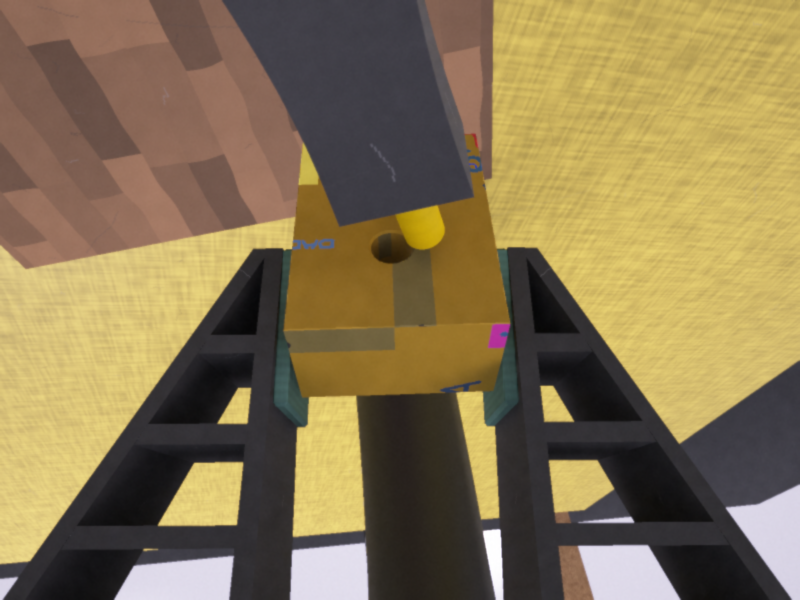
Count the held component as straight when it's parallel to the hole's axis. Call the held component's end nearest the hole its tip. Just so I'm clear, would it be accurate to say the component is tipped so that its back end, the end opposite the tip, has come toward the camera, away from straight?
Yes

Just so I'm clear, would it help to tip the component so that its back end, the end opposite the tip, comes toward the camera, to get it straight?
No

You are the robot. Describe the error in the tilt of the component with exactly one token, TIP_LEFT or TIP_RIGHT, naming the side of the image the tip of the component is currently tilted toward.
TIP_RIGHT

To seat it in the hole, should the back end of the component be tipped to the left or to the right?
right

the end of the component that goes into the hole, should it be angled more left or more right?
left

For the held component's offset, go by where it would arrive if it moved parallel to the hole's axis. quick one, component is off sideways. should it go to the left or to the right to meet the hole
to the left

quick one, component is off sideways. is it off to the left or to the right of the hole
to the right

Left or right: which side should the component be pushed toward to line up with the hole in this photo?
left
